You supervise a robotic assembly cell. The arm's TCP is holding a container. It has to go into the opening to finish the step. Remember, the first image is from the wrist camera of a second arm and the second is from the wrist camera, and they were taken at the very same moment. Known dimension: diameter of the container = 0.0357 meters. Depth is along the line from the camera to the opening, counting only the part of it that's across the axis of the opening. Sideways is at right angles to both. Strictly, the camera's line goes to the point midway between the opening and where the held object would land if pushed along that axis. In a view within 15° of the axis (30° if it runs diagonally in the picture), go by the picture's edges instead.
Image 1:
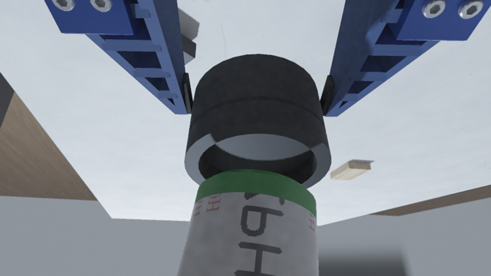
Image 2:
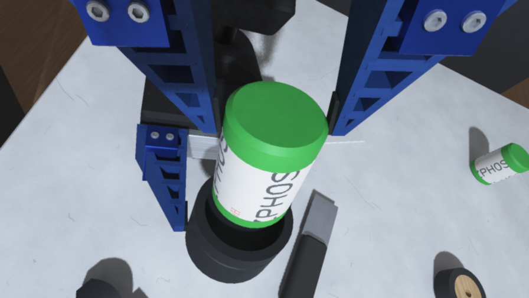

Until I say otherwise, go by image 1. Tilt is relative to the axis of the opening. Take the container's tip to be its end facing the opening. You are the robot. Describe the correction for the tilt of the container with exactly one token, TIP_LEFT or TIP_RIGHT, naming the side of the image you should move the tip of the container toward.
TIP_LEFT

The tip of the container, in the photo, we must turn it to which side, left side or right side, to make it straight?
left

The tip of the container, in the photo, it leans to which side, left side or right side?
right

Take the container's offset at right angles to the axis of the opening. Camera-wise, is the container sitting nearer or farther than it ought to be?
nearer

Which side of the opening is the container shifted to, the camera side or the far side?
The camera side, 3 mm.
